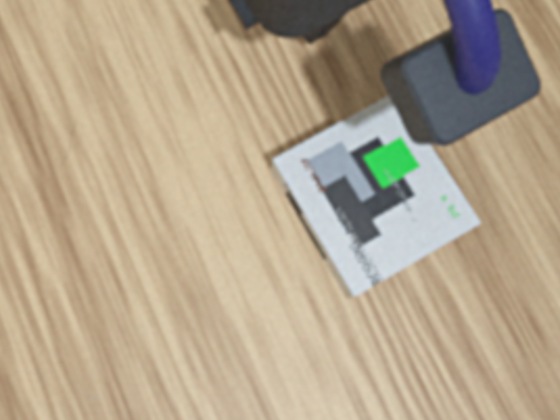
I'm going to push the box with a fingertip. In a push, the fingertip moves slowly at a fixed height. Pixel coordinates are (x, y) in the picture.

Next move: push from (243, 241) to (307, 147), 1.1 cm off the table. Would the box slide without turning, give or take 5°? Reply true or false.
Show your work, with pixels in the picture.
In the picture, it goes mostly up.
The center of mass is at (371, 195).
The push's line passes left of the center of mass.
Pushing up, left of the center of mass, turns it clockwise.
Answer: false
